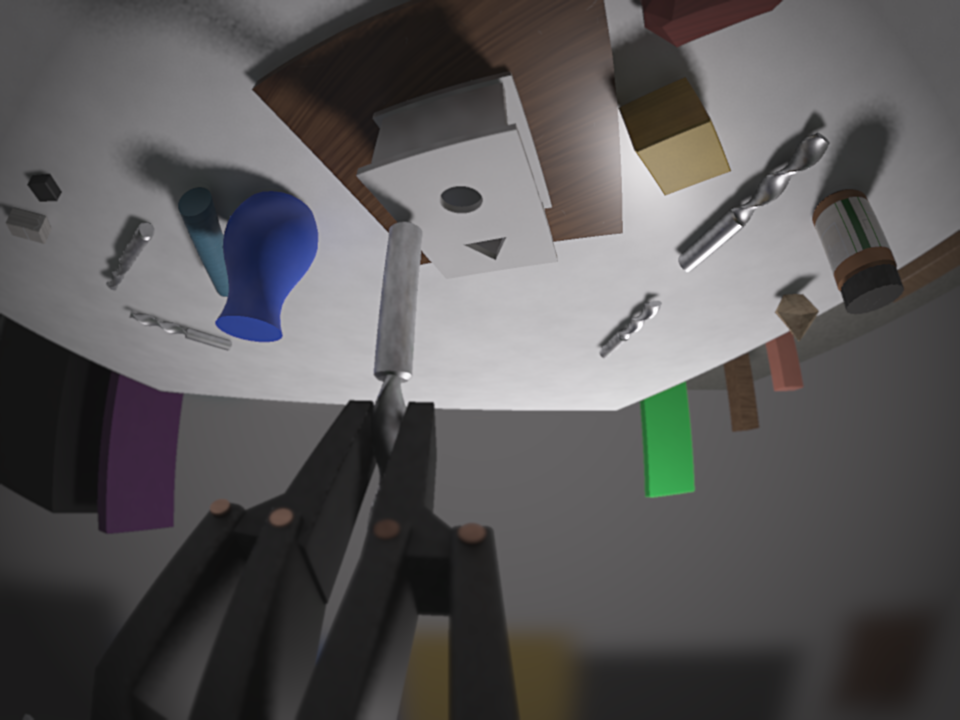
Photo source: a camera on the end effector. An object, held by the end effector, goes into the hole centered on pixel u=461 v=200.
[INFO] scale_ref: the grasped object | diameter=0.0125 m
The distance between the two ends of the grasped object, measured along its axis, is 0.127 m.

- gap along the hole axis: 3.8 mm

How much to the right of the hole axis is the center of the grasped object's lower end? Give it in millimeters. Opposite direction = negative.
-18.8

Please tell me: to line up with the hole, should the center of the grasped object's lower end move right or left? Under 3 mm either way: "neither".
right
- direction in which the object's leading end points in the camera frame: [0.00, -0.96, 0.29]
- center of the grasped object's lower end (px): x=406, y=229
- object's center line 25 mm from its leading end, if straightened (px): x=399, y=288
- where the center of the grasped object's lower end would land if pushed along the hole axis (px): x=407, y=221
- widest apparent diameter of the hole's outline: 44 px
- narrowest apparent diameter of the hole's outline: 28 px

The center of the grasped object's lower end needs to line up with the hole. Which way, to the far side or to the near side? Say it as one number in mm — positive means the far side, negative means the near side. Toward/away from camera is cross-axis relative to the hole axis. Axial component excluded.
-14.7
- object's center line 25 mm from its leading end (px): x=399, y=288
